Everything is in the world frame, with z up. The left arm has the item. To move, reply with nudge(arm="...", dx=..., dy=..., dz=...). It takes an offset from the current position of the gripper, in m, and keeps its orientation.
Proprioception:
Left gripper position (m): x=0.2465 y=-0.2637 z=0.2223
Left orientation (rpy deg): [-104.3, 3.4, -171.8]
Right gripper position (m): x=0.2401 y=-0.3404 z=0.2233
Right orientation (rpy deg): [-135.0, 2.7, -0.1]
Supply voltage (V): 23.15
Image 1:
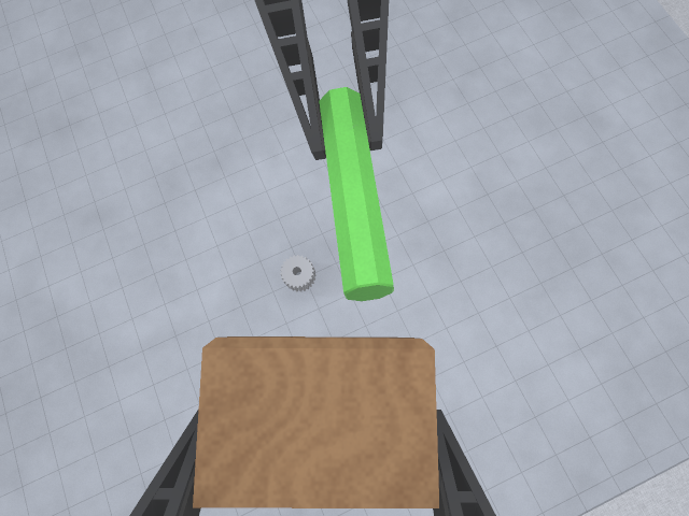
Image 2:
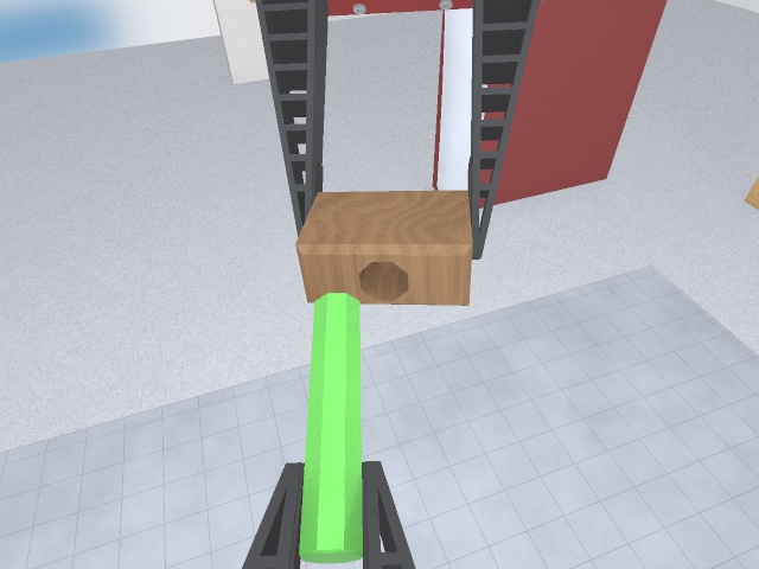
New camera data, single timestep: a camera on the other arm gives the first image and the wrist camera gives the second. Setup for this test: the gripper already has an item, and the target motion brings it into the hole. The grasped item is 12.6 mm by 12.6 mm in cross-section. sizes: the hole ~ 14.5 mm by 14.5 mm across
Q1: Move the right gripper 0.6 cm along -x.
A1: nudge(arm="right", dx=-0.0060, dy=0.0000, dz=0.0000)
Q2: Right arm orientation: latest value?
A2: [-135.0, 2.7, -0.1]
